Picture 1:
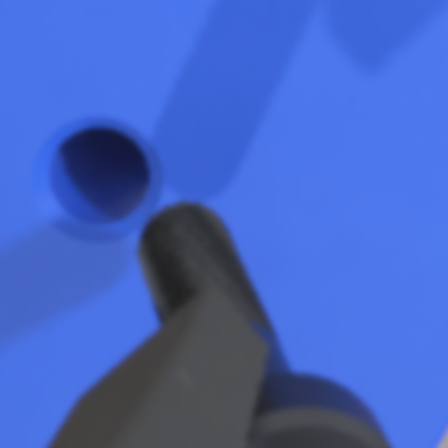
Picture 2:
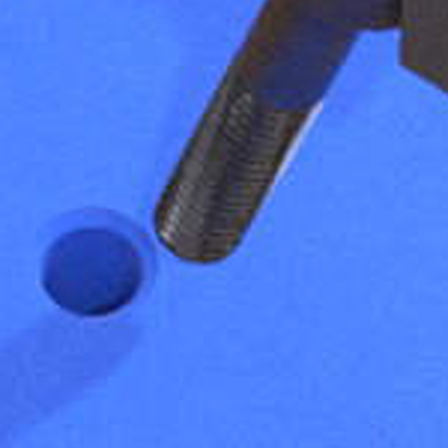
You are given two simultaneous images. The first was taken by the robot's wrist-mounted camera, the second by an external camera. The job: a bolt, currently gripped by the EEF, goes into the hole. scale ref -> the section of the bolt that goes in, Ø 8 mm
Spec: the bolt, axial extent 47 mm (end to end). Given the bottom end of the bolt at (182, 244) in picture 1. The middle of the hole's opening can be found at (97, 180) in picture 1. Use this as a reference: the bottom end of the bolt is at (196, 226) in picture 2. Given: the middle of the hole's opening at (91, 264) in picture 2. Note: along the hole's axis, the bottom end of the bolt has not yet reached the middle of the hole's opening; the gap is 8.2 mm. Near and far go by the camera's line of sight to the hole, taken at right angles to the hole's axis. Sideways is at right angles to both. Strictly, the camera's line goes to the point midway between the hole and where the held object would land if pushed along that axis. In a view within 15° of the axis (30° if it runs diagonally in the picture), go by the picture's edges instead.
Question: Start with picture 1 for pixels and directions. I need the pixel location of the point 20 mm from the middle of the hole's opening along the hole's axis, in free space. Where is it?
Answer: (59, 263)

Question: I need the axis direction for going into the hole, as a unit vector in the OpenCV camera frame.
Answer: [-0.03, -0.11, 0.99]

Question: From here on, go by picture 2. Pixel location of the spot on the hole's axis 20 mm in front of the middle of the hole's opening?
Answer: (92, 139)

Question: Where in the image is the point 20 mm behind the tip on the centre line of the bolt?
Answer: (267, 98)

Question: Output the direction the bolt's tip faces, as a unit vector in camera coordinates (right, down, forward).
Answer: [-0.28, 0.52, 0.81]

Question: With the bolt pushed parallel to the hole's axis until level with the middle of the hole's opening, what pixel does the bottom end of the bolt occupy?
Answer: (193, 275)

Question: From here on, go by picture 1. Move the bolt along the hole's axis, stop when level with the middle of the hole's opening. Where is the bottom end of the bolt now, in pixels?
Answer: (193, 211)

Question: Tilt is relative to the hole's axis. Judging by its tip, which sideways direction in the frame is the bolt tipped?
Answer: Left

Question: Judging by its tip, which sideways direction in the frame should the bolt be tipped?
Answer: Right

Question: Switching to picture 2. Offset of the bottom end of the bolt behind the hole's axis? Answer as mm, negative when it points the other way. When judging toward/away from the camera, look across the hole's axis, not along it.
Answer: -0.9

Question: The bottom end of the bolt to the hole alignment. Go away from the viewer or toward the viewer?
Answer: Away

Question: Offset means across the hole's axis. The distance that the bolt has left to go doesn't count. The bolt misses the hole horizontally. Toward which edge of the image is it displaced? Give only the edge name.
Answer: right

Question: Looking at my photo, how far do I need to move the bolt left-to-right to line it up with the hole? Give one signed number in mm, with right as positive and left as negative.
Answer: -8.7 mm
